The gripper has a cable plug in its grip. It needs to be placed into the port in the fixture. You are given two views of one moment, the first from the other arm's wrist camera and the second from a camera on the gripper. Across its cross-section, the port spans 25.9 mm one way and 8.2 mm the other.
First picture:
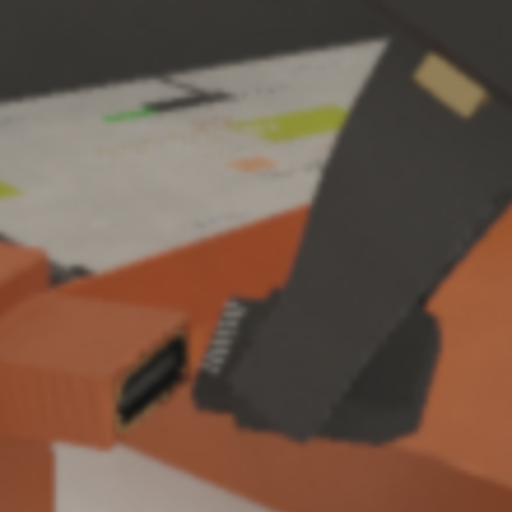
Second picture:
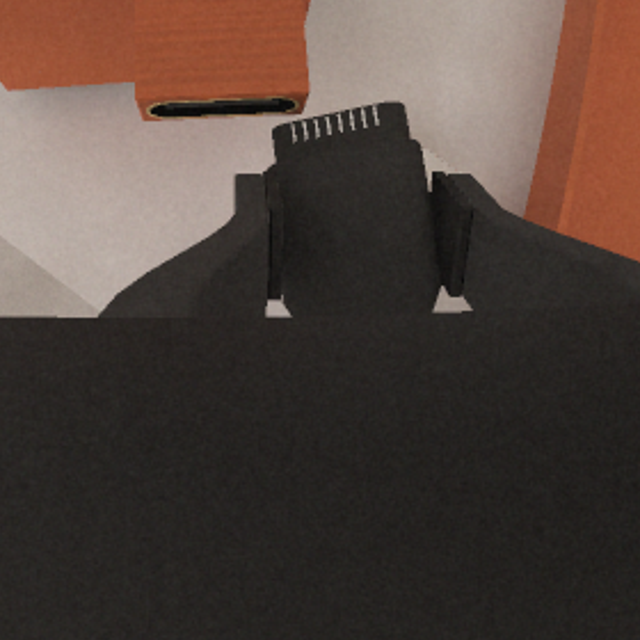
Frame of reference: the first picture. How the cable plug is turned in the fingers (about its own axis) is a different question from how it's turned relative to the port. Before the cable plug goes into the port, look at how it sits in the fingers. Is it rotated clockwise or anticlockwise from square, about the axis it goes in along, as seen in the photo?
It's rotated anticlockwise from square.
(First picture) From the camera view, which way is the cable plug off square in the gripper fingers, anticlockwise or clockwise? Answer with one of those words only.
anticlockwise
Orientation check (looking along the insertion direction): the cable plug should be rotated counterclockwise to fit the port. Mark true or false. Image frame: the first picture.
False
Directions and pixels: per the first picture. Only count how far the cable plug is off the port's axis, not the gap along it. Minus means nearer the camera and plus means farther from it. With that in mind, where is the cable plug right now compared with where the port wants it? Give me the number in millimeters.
+20.1 mm
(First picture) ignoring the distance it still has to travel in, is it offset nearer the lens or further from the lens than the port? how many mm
further from the lens, 20.1 mm
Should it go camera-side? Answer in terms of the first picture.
Yes.
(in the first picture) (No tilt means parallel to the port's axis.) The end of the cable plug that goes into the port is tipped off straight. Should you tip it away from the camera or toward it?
away
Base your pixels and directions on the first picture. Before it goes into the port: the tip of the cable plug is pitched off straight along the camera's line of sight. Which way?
Toward the lens
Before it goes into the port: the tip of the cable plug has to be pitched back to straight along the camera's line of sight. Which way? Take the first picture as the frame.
Away from the lens
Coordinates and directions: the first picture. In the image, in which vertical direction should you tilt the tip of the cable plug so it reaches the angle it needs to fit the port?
Up
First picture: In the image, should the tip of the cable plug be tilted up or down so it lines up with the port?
up
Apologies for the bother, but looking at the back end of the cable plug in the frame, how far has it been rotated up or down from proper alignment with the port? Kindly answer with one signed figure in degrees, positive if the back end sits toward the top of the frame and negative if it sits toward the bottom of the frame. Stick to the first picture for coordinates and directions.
+2°
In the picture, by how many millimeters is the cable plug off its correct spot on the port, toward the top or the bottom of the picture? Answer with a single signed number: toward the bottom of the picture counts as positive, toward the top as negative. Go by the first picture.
-6.0 mm
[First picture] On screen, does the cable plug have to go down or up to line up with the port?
Down
